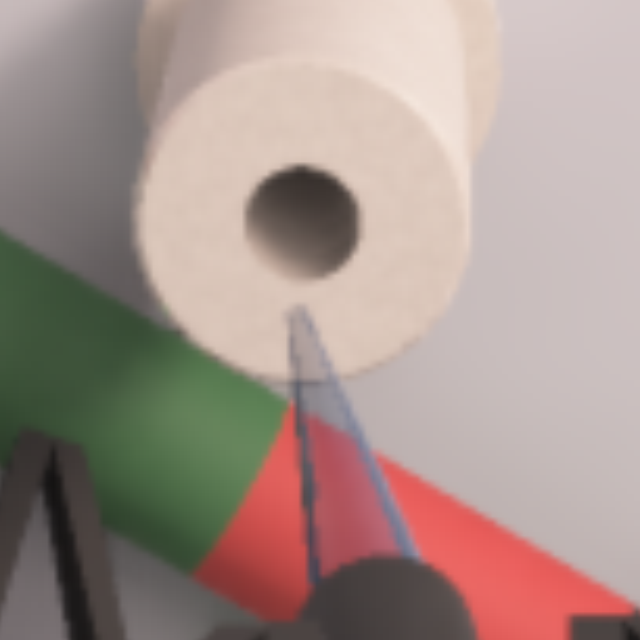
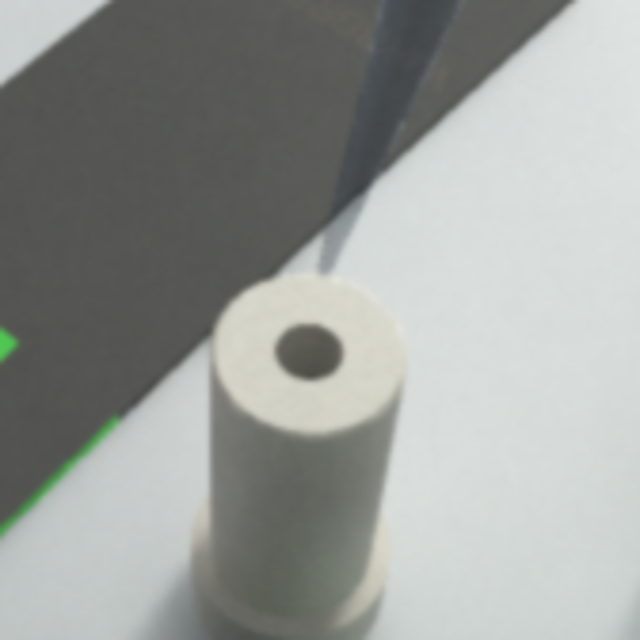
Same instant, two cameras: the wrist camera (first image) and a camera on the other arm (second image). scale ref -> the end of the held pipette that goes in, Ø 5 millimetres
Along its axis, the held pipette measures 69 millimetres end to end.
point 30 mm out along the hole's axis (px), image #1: [283, 408]
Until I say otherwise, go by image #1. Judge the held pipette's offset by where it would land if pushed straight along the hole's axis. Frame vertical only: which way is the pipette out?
Toward the bottom
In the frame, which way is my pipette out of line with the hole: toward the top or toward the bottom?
bottom
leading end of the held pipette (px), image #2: [324, 271]
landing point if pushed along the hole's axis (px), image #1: [304, 245]
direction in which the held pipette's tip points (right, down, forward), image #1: [-0.14, -0.37, 0.92]
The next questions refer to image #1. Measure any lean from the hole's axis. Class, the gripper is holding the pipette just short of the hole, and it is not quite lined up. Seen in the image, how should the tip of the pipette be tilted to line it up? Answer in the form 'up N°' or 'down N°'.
down 4.8°
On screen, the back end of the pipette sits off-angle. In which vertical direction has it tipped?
Down
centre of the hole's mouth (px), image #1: [302, 224]
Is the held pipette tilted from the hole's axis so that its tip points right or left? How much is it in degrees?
left, 6.7 deg
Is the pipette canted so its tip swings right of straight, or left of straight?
Left
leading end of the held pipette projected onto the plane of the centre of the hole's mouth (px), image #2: [315, 361]
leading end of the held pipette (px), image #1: [297, 315]
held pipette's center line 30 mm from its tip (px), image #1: [370, 589]
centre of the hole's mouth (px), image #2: [309, 351]
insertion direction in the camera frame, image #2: [0.01, 0.39, 0.92]
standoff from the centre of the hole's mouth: 12.2 mm
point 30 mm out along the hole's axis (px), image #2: [331, 101]
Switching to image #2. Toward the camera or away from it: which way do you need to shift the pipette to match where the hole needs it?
Away
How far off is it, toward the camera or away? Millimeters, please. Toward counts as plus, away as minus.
+0.9 mm
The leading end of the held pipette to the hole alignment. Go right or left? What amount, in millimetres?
left, 0.5 mm
